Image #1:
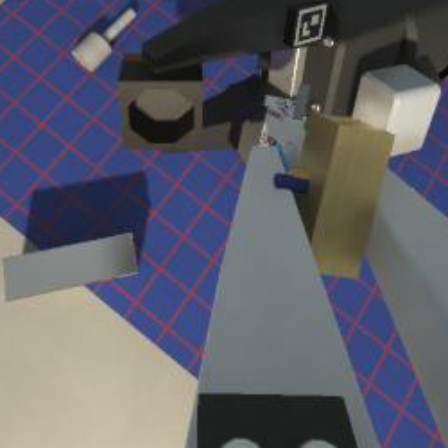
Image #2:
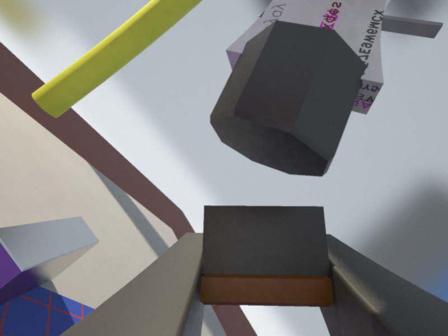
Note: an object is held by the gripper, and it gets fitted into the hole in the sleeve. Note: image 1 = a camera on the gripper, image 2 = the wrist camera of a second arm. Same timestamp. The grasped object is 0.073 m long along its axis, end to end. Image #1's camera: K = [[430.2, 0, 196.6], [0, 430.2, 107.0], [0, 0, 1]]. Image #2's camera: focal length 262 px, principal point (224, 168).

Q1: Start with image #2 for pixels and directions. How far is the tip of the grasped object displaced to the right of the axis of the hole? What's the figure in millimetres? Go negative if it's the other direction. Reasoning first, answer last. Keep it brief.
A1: Leading end at (266, 150), hole at (257, 213)
Gap along the axis ≈ 7.4 mm
Pushed straight in, it lands at (268, 187)
Its miss has a component of 10.6 px right
Scale that way ≈ 3.97 px/mm
Offset = 10.6 / 3.97 = 2.7 mm
Answer: +2.7

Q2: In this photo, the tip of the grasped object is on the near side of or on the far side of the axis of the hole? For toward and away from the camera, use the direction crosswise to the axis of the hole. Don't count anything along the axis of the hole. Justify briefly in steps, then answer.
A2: Image #2: leading end at (266, 150), hole at (257, 213)
Image #1: leading end at (259, 131), hole at (161, 117)
Let g be the gap along the axis, d the offset away from image #2's camera, and s the offset to the right in image #2
s ≈ 2.7 mm
In image #2 it looks 12.2 mm out along the axis: 0.99 g - 0.13 d = 12.2
In image #1 it looks 37.2 mm across the axis (right is positive): -1.0 d + 0.03 s = 37.2
Solving: g = 7.4 mm, d = -37.1 mm
Answer: near side

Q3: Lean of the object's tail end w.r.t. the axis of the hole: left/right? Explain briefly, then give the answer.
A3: Leading end at (266, 150)
30 mm back along its center line: (319, 28)
If it were straight, that would be at (261, 28)
The difference has a component of 56.5 px right
At about 4.61 px/mm, that's 56.5 / 4.61 = 12.3 mm
Its tail end leans asin(12.3 / 30) = 24° that way, so its leading end points left
Answer: right

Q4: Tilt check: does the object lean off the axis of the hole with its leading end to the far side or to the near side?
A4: far side
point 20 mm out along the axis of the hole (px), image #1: (159, 149)
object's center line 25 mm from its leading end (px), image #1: (280, 147)
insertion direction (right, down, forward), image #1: [-0.03, -0.54, 0.84]
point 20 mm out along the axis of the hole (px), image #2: (256, 155)
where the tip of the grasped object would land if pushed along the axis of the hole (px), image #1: (257, 120)

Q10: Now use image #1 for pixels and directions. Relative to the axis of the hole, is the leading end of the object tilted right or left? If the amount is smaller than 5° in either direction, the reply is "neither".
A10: left

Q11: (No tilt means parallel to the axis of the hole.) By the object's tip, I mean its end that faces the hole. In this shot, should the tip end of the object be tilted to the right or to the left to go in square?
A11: It should be tilted to the right.

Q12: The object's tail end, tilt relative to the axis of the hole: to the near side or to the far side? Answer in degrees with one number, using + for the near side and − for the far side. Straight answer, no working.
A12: +23

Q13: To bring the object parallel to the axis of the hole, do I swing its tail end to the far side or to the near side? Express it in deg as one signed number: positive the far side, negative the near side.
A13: +23

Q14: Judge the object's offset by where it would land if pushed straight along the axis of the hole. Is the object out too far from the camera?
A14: Yes

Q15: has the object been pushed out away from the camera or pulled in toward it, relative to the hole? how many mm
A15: pushed out away from the camera, 5.8 mm
